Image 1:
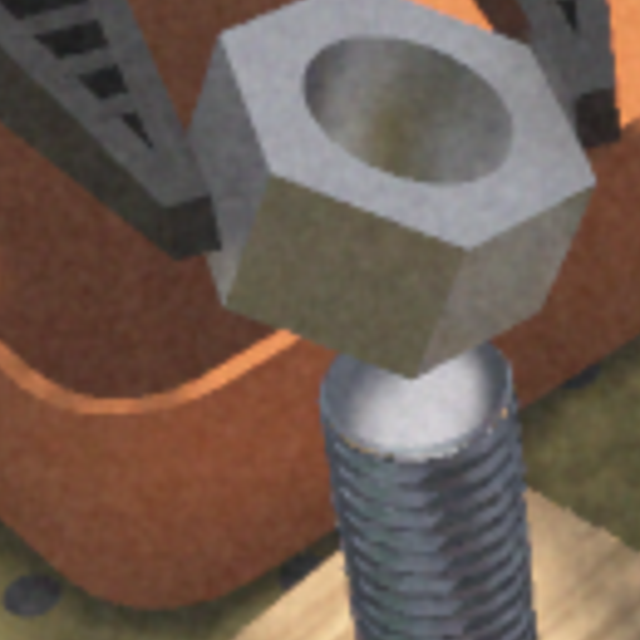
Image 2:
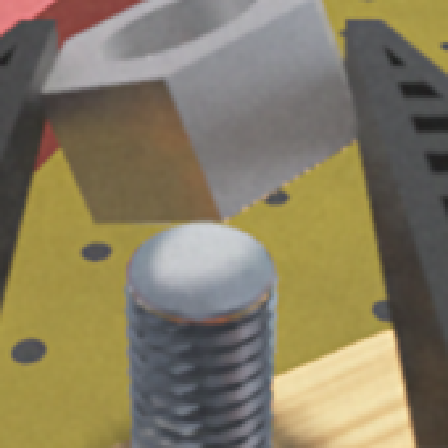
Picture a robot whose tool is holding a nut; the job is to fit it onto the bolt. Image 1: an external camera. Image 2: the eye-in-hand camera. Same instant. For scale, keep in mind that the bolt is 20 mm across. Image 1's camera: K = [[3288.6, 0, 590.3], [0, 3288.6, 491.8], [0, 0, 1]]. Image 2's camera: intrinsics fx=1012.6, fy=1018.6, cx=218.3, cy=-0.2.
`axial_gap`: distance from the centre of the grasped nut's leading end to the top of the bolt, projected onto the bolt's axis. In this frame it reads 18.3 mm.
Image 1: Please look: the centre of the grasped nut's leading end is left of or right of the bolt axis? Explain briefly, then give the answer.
Leading end at [358, 242], bolt at [416, 383]
Gap along the axis ≈ 18.3 mm
Pushed straight on, it lands at [377, 383]
Its miss has a component of 38.7 px left
Scale that way ≈ 10.12 px/mm
Offset = 38.7 / 10.12 = 3.8 mm
Final answer: left
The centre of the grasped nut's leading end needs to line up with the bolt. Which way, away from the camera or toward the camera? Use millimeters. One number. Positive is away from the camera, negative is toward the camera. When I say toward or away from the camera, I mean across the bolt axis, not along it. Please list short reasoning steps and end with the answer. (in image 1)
Image 1: leading end at [358, 242], bolt at [416, 383]
Image 2: leading end at [229, 148], bolt at [200, 266]
Let g be the gap along the axis, d the offset away from image 1's camera, and s the offset to the right in image 1
s ≈ -3.8 mm
In image 1 it looks 13.9 mm out along the axis: 0.74 g + 0.68 d + 0.01 s = 13.9
In image 2 it looks 13.6 mm out along the axis: 0.79 g - 0.59 d + 0.15 s = 13.6
Solving: g = 18.3 mm, d = 0.5 mm
Final answer: -0.5
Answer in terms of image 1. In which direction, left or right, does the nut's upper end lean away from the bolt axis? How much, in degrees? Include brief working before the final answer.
Leading end at [358, 242]
10 mm back along its center line: [387, 165]
If it were straight, that would be at [347, 160]
The difference has a component of 39.7 px right
At about 10.78 px/mm, that's 39.7 / 10.78 = 3.7 mm
Its upper end leans asin(3.7 / 10) = 22° that way, so its leading end points left
Final answer: right, 22°
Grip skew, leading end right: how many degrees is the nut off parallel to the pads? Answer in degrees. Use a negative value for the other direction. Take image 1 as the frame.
-20
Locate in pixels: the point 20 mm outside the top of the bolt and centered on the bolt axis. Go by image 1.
[397, 228]
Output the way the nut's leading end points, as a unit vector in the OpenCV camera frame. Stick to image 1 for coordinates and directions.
[-0.32, 0.67, 0.67]
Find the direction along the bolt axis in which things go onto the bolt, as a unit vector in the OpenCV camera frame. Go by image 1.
[0.05, 0.71, 0.71]
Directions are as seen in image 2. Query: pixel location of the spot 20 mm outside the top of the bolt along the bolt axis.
[199, 130]
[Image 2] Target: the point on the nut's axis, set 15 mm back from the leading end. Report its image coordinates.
[184, 36]
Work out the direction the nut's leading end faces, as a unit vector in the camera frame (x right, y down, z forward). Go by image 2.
[0.35, 0.90, 0.25]
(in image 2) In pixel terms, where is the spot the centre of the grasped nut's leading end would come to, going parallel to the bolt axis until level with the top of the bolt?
[228, 273]
